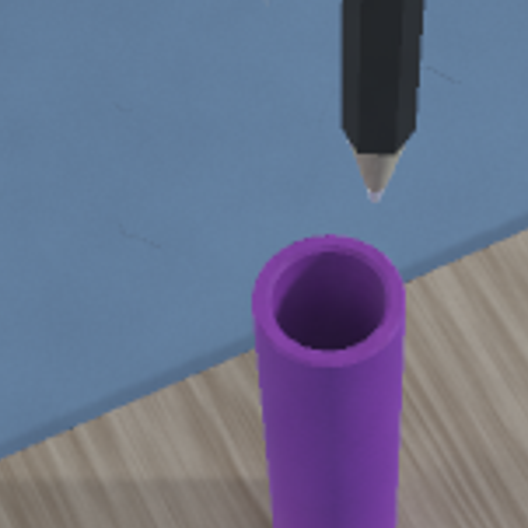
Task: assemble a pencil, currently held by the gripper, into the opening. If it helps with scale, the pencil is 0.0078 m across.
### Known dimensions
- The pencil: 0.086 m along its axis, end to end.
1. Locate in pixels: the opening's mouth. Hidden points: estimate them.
[328, 298]
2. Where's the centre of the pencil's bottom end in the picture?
[375, 200]
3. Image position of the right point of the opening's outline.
[386, 297]
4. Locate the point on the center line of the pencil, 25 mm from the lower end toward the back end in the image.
[381, 38]
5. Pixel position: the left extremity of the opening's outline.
[270, 298]
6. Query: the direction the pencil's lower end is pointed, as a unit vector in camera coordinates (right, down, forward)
[0.01, 0.43, 0.90]
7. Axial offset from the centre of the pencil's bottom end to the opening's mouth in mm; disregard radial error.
0.2 mm
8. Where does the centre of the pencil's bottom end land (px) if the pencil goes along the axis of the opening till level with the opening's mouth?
[375, 201]
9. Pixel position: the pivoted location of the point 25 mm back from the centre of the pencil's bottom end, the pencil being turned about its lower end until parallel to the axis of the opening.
[377, 48]
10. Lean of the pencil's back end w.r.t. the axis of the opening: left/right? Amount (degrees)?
right, 0.9°
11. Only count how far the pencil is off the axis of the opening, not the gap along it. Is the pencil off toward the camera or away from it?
away
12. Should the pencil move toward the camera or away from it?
toward
